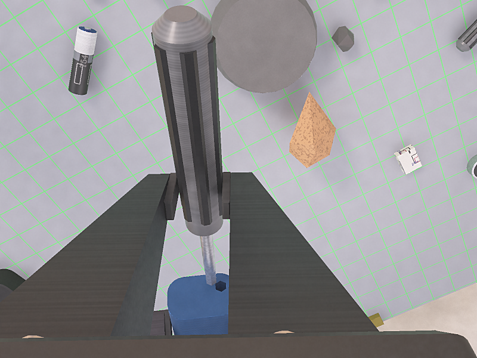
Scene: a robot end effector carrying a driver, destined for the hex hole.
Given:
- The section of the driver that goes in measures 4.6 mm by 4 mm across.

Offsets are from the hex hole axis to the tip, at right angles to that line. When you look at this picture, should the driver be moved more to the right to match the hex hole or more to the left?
right
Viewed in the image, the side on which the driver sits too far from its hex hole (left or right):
Left
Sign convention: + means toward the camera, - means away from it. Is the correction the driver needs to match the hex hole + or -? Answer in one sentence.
The correction is +.
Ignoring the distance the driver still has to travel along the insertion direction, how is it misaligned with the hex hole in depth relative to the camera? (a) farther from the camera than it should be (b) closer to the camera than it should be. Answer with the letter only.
a
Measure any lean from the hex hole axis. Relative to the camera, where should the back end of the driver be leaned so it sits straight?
Away from the camera
